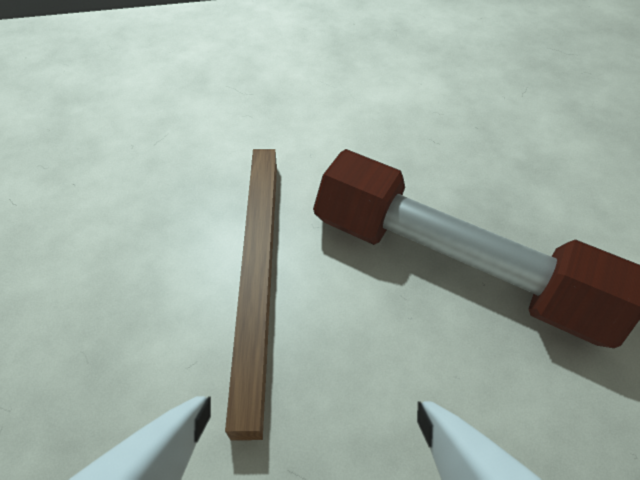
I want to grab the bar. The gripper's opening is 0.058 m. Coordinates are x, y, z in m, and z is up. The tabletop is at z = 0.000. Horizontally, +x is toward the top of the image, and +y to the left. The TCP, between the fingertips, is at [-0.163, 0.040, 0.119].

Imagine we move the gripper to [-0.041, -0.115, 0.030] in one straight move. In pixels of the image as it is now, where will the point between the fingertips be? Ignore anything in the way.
[573, 245]

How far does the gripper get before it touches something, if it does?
About 0.170 m

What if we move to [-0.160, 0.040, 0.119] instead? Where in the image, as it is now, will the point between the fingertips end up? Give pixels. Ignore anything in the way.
[314, 397]

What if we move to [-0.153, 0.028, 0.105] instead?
[351, 390]

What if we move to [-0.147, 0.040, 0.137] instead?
[315, 330]

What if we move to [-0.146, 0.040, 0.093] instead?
[313, 380]

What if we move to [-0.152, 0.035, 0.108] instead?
[331, 383]

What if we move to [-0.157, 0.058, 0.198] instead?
[201, 212]

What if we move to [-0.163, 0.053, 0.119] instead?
[268, 408]

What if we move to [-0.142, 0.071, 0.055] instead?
[240, 402]
